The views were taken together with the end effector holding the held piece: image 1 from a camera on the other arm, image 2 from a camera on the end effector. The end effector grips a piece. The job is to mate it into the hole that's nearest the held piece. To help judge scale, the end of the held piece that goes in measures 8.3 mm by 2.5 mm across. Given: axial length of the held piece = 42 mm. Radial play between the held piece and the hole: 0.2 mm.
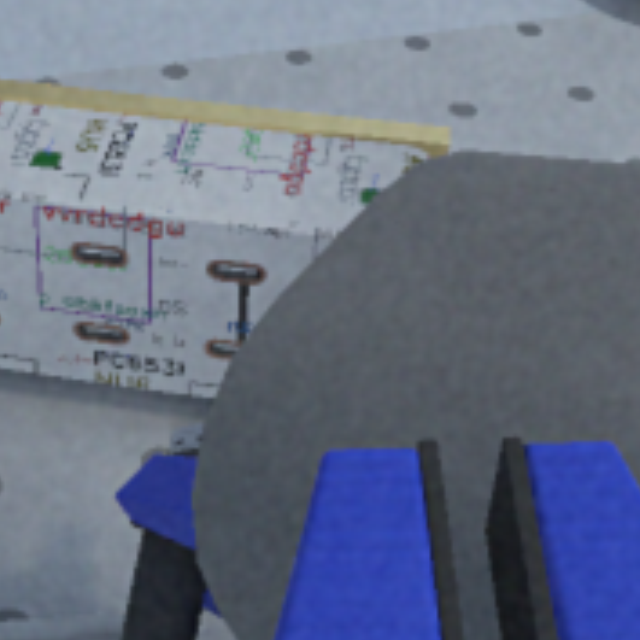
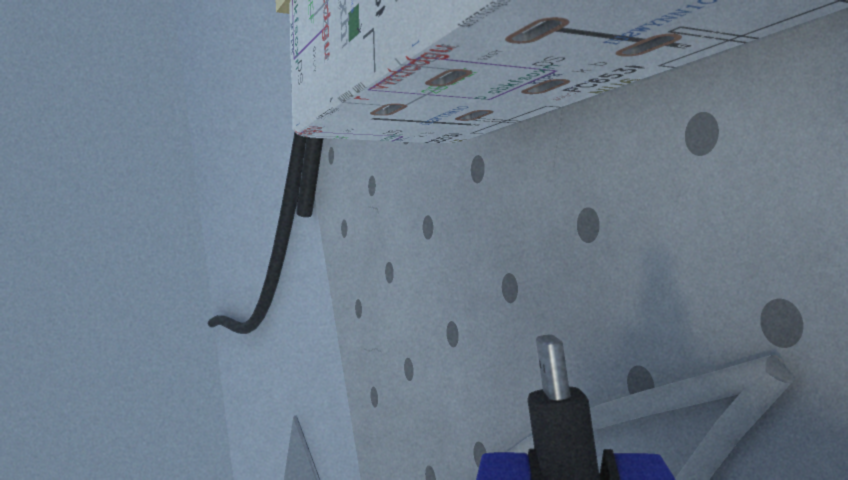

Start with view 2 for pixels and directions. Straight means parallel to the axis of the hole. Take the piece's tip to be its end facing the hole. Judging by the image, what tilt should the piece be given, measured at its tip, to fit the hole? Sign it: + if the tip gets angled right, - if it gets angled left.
5.7°
